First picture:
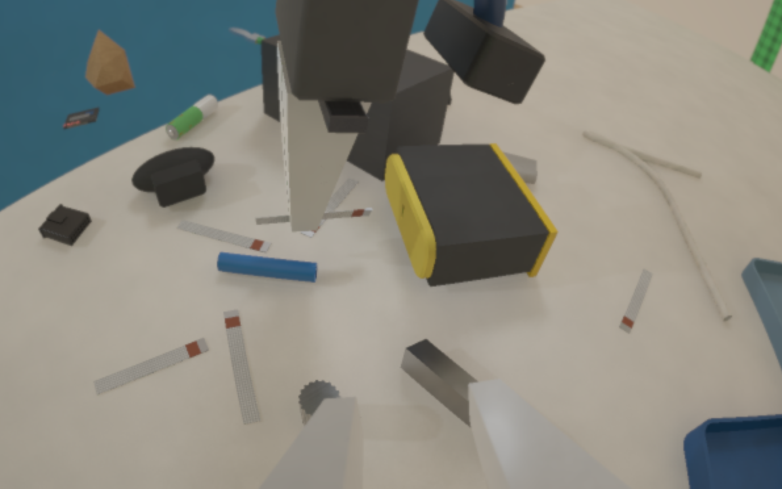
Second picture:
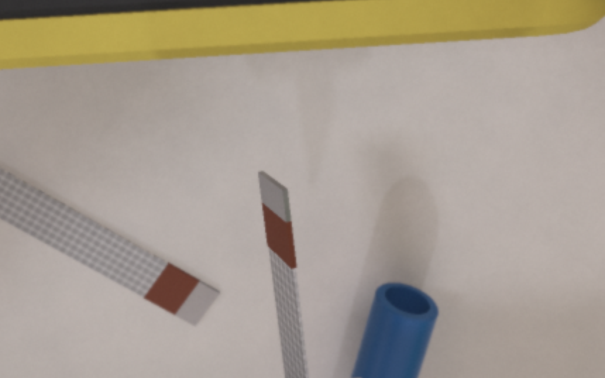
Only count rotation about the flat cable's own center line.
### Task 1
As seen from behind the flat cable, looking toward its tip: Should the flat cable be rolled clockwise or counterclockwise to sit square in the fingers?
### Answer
counterclockwise
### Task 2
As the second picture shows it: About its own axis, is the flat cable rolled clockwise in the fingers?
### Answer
no
